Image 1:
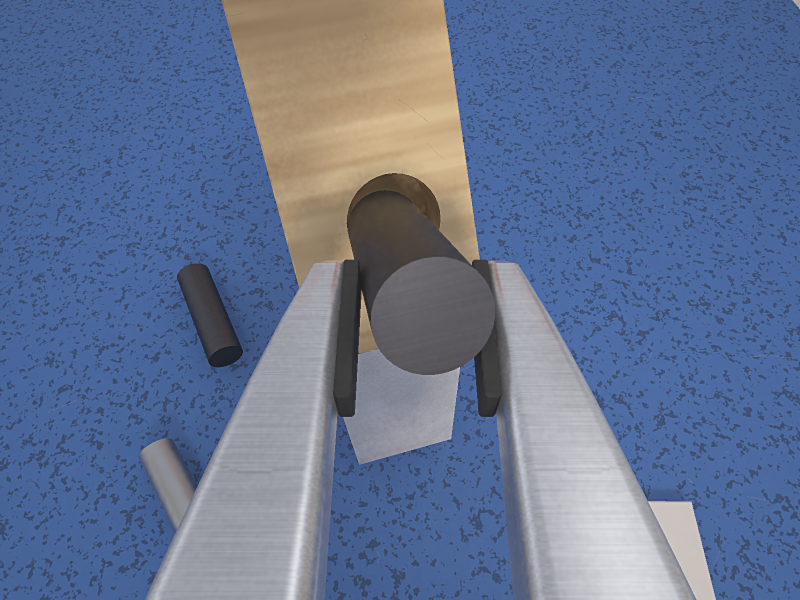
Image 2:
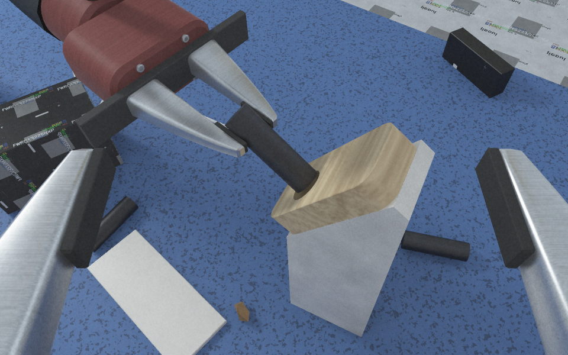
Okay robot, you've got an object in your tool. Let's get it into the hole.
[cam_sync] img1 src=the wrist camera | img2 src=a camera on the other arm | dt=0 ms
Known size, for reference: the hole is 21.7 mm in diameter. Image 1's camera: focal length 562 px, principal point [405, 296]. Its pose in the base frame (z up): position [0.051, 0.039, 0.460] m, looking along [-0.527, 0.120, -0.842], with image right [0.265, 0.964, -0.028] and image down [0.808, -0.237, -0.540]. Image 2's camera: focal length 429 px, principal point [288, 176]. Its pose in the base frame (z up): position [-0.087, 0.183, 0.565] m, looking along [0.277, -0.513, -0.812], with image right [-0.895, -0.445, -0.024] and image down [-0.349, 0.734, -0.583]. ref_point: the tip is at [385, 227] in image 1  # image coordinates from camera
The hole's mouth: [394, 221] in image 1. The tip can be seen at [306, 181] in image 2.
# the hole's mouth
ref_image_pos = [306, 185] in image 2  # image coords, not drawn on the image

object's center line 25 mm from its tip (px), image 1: [400, 256]
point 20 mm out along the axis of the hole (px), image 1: [412, 242]
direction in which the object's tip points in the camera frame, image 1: [-0.15, -0.33, 0.93]
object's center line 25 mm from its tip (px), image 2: [275, 152]
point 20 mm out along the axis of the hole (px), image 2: [280, 163]
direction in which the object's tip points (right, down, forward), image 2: [0.71, 0.66, 0.25]
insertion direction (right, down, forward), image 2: [0.73, 0.63, 0.26]
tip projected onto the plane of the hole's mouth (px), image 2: [307, 182]
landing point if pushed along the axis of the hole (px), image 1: [384, 227]
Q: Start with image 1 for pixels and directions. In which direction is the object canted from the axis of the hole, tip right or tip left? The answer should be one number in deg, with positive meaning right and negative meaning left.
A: +3
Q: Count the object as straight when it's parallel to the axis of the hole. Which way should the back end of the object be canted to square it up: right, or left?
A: It should be canted right.
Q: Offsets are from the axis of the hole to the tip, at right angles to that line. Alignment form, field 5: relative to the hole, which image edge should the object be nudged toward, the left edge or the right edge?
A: Right edge
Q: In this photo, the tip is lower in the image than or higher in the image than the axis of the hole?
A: lower
